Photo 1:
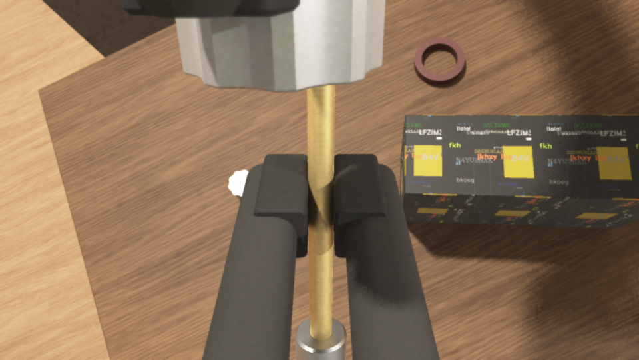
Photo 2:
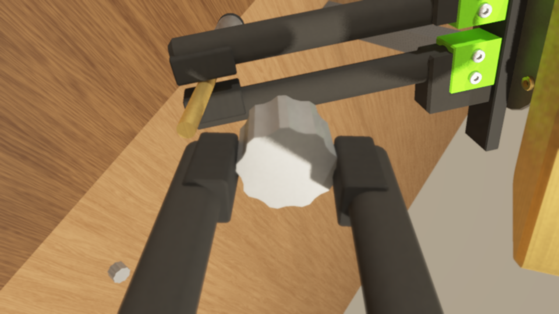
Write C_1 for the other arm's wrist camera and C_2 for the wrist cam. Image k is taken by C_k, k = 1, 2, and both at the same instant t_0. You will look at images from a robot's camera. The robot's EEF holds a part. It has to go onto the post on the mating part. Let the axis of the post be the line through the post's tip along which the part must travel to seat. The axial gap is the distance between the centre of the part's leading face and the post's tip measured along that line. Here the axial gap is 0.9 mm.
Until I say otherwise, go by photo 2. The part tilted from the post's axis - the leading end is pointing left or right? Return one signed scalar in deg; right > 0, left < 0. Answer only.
-3.5

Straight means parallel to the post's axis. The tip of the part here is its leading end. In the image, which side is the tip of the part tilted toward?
Left

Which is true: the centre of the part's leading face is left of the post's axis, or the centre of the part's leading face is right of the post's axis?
right

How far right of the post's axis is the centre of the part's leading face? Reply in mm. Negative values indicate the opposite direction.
26
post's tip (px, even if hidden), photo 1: x=320, y=44
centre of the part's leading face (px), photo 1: x=284, y=65
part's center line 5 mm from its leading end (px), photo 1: x=281, y=21
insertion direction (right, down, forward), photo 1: [0.00, 0.92, 0.40]
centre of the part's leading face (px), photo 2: x=284, y=135
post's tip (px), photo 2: x=186, y=130
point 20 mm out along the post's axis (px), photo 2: x=165, y=176
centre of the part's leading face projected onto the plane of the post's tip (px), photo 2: x=284, y=133
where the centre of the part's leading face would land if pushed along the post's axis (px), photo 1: x=284, y=72
